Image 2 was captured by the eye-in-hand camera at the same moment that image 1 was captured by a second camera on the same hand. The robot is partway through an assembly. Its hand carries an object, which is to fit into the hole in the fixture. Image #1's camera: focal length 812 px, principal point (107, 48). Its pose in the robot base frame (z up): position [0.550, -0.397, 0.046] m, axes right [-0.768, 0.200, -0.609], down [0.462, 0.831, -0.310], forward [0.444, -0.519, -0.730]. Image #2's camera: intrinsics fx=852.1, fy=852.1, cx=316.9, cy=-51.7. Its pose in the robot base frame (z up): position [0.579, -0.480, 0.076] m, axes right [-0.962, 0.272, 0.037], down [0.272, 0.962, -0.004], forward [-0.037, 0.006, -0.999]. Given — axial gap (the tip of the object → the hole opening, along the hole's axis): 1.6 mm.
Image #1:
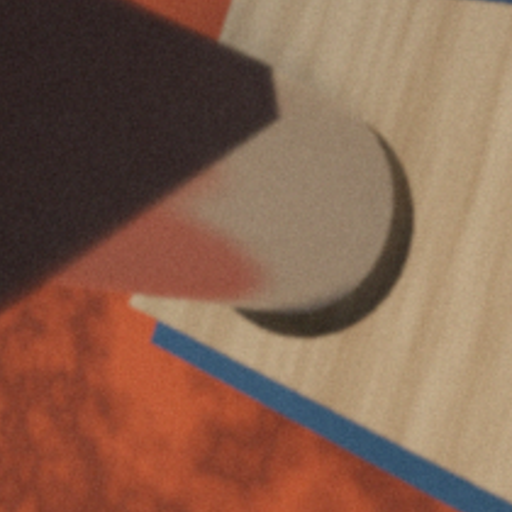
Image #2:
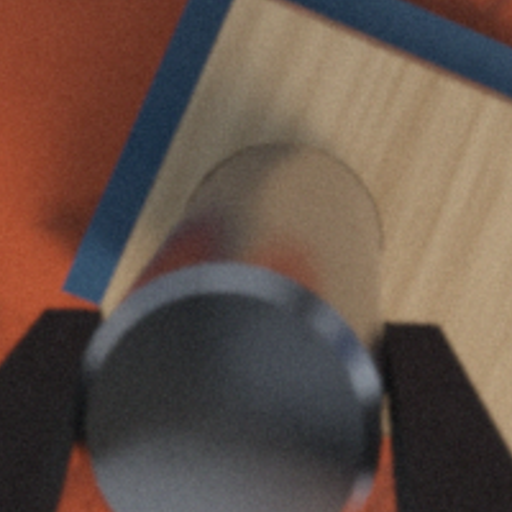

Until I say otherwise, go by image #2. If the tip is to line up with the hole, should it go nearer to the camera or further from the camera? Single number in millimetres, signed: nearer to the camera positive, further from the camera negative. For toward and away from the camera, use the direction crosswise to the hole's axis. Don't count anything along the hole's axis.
-1.9
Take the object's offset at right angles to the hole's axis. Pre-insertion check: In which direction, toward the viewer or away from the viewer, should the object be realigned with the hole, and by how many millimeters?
Away from the viewer, 1.9 mm
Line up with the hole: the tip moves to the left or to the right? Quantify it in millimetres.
Left, 0.6 mm
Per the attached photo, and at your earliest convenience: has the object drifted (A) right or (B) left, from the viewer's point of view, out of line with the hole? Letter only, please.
A
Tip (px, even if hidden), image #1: (295, 201)
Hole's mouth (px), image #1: (297, 216)
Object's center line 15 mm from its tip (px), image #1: (236, 183)
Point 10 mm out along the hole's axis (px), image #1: (265, 204)
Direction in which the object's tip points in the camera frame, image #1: [0.69, 0.28, 0.67]
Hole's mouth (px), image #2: (280, 244)
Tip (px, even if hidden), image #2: (284, 236)
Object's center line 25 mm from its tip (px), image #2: (265, 298)
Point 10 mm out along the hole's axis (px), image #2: (280, 266)
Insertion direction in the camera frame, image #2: [-0.04, 0.00, 1.00]
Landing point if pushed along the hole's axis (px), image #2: (284, 233)
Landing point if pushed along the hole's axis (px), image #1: (300, 202)
